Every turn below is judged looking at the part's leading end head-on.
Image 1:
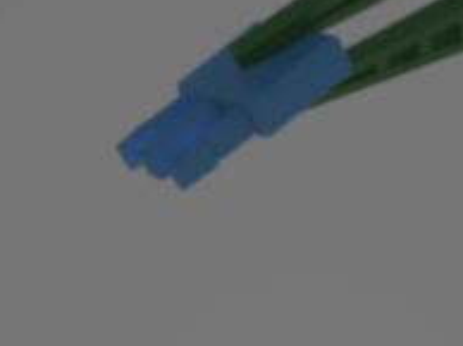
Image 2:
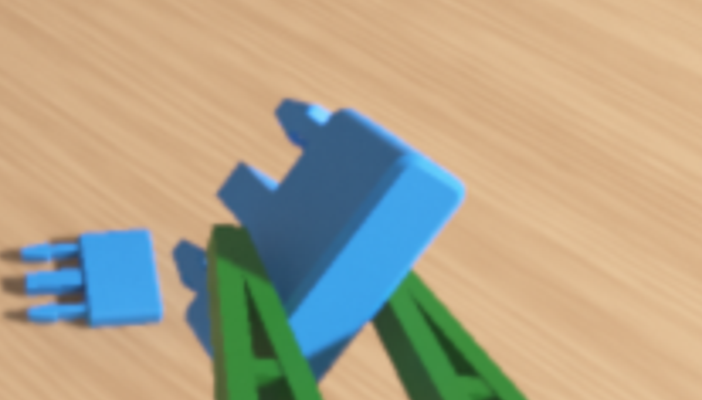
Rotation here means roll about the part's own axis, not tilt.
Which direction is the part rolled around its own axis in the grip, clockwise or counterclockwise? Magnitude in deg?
26.4° counterclockwise
